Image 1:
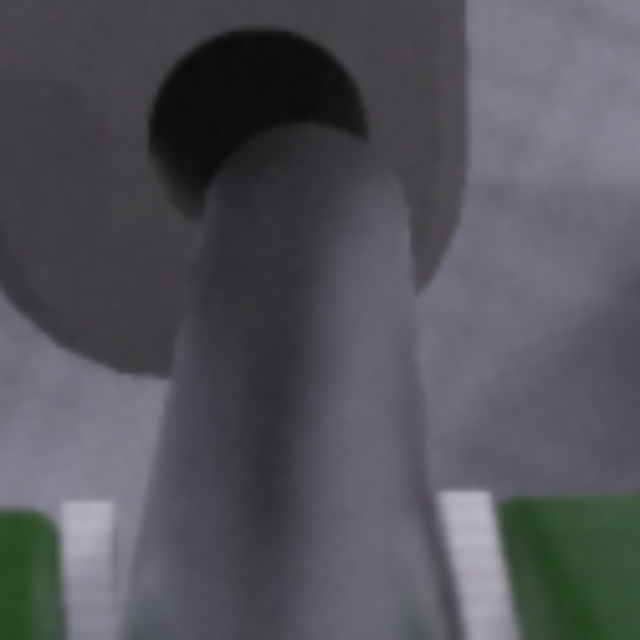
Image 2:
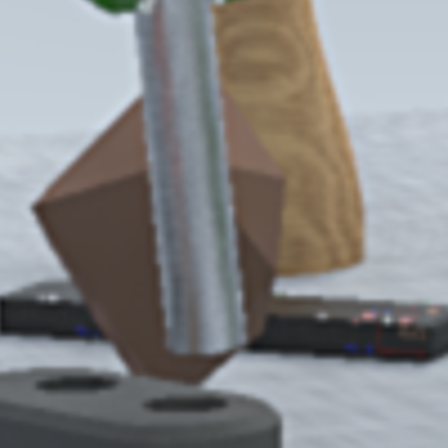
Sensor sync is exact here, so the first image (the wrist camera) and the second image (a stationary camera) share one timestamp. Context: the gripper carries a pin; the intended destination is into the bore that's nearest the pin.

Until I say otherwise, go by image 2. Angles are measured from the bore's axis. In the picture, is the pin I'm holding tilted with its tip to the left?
No

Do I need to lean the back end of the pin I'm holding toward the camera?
No.

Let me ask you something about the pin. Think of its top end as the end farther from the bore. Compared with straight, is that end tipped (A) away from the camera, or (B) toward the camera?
B

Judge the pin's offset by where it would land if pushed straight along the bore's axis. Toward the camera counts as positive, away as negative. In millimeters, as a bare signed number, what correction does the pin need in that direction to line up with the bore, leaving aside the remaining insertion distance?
-0.9

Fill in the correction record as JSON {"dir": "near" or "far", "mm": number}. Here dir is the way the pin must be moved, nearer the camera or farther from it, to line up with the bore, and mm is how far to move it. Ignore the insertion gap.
{"dir": "far", "mm": 0.9}

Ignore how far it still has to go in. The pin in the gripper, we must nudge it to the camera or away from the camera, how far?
Away from the camera, 0.9 mm.

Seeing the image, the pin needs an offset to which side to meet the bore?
The left

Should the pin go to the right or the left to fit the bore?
It should go to the left.

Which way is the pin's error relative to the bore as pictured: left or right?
Right
